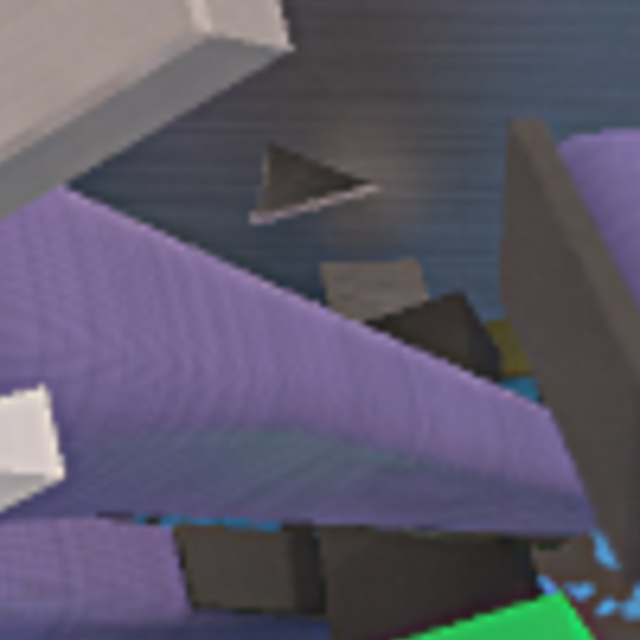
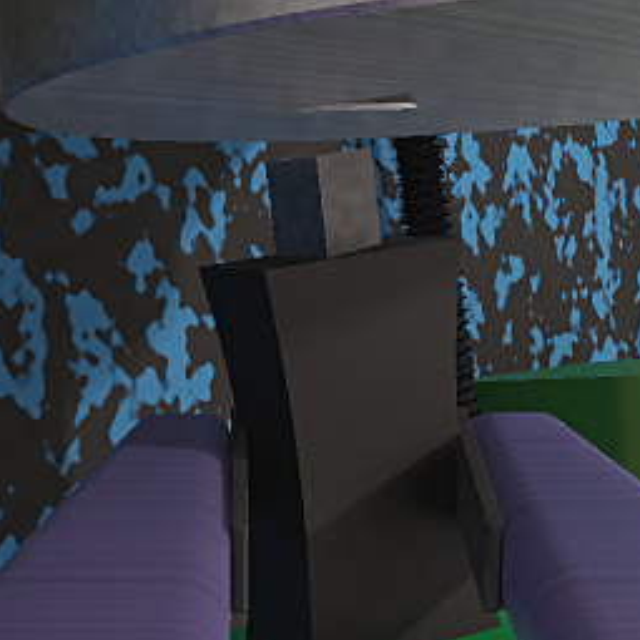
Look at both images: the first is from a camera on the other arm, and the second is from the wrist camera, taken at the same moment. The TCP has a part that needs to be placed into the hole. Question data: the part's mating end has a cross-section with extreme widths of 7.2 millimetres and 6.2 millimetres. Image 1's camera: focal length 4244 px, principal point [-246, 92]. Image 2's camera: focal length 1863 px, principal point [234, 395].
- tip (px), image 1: [363, 277]
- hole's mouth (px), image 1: [301, 186]
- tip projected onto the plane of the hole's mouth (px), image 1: [361, 252]
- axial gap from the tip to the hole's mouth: 2.2 mm

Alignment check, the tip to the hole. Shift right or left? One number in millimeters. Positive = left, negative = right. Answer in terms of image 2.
-3.6

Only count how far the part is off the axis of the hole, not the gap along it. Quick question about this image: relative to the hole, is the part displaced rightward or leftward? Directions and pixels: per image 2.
It's displaced leftward.
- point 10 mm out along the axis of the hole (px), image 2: [381, 267]
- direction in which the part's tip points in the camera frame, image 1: [-0.11, -0.81, 0.58]

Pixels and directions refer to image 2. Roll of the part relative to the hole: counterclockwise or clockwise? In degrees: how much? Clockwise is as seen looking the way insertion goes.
counterclockwise, 27 deg
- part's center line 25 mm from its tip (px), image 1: [434, 586]
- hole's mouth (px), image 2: [370, 104]

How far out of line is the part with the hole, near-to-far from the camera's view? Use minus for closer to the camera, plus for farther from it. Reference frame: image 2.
+8.7 mm
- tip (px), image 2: [317, 154]

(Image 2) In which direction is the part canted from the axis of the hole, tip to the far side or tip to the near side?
near side

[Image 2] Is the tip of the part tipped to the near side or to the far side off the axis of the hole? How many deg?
near side, 6 deg
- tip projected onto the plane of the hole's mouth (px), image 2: [315, 122]
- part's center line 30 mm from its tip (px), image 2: [367, 593]

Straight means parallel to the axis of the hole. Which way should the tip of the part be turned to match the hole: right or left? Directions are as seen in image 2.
Right
